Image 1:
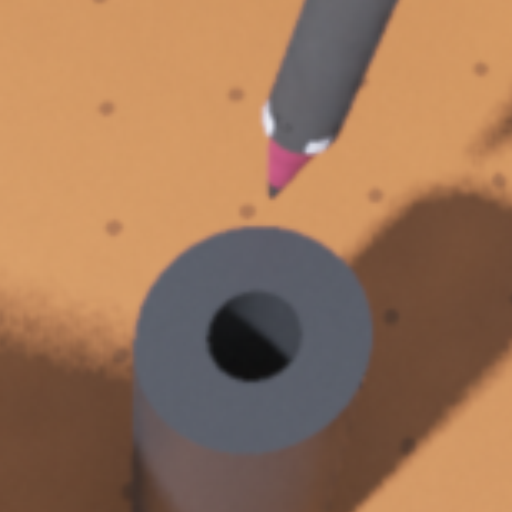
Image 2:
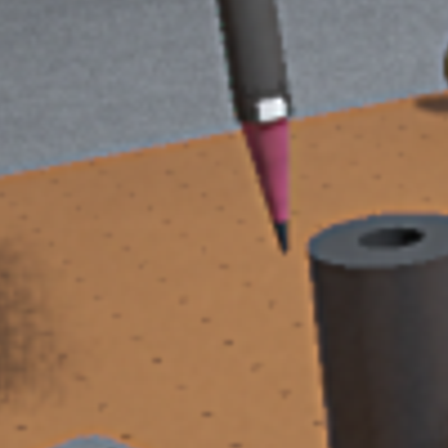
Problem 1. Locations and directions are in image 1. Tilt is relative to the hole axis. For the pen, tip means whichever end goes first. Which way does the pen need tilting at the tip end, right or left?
Right

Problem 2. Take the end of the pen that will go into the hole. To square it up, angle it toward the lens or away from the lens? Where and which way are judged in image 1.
Away from the lens

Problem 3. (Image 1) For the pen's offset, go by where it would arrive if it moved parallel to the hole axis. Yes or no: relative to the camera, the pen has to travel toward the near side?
Yes

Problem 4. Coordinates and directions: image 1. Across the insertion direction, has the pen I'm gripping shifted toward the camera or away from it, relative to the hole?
It has shifted away from the camera.
